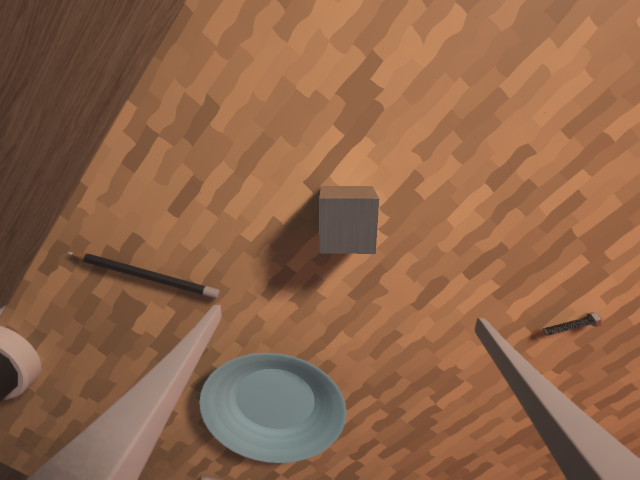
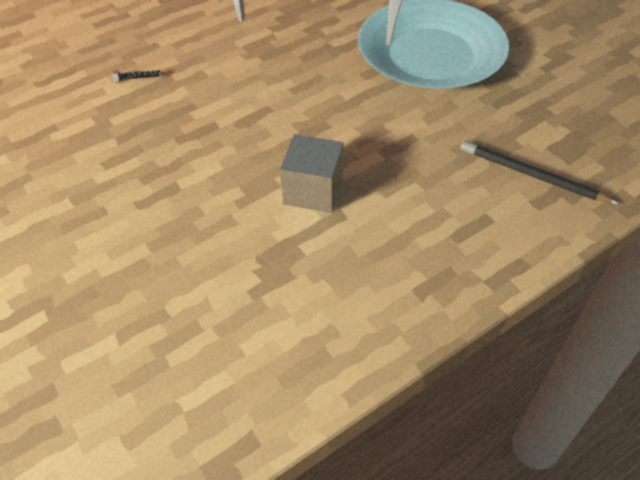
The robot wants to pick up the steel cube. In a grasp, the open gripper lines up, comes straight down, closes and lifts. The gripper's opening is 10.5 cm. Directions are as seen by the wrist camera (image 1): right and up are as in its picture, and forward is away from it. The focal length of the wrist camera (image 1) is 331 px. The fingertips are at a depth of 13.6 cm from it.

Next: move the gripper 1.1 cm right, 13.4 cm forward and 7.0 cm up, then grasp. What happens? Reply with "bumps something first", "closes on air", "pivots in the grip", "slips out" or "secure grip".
secure grip

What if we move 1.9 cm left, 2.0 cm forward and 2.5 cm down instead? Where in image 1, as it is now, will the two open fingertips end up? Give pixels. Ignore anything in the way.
(193, 354) and (415, 366)

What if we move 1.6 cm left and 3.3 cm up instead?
(182, 232) and (436, 243)

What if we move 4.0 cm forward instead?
(243, 295) and (439, 305)

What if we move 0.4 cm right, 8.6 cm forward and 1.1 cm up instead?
(264, 267) and (420, 275)

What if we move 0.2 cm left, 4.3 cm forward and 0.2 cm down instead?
(240, 297) and (433, 307)

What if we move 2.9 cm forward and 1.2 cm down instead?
(238, 321) and (448, 332)

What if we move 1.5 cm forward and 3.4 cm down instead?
(231, 377) and (459, 390)

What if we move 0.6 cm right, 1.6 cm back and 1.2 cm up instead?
(224, 287) and (512, 301)
